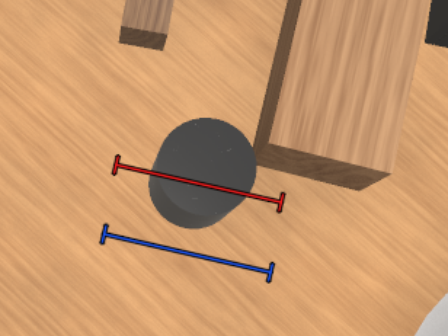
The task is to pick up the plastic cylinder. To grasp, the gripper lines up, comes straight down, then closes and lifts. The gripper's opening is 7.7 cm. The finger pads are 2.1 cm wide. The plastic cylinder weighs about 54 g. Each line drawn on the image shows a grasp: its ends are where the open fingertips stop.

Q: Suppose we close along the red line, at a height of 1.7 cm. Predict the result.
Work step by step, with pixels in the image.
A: Open fingertips: (116, 164) and (281, 202)
Way in: clear.
The fingers overlap it by 2.6 cm from their tips.
Width at the pads: 4.1 cm
Once gripped, the pads press on it head-on.
Weight: about 54 g
Center of mass: (199, 176), 0.2 cm horizontally from the middle of where it's gripped
The pads can hold that.
Answer: It's held firmly, and lifts cleanly.
